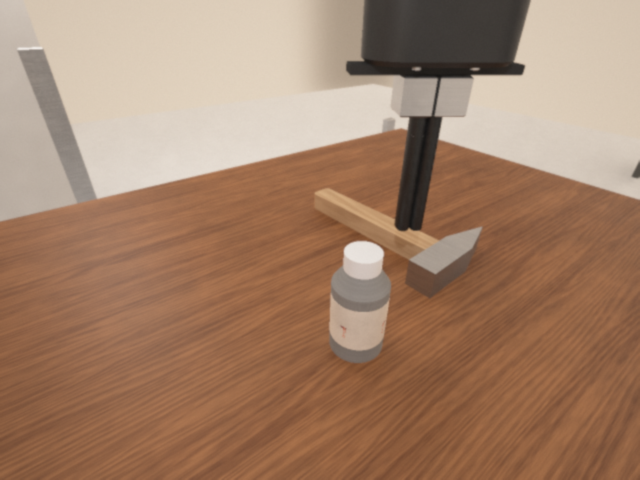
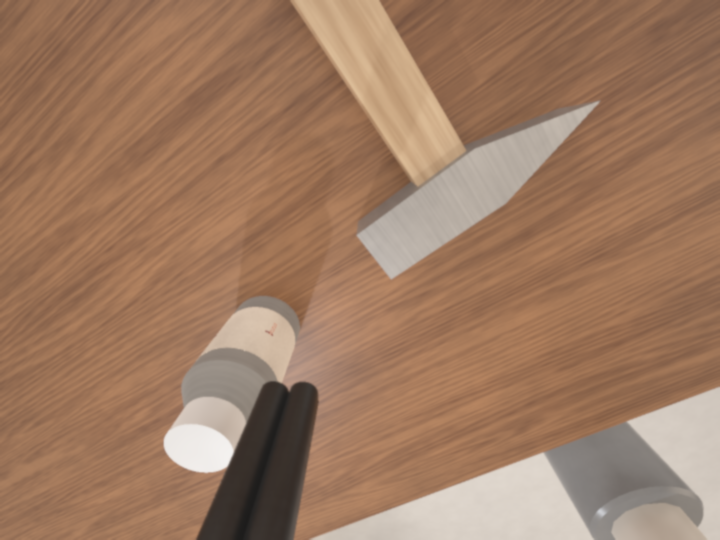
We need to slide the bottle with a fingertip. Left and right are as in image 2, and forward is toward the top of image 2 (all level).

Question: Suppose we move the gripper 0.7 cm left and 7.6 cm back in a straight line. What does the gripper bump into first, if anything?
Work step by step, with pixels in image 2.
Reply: Path of the gripper's tip: (290, 394) to (290, 521)
Height above the table: 9.3 cm to 9.3 cm
Nothing is in the way.
Answer: Nothing
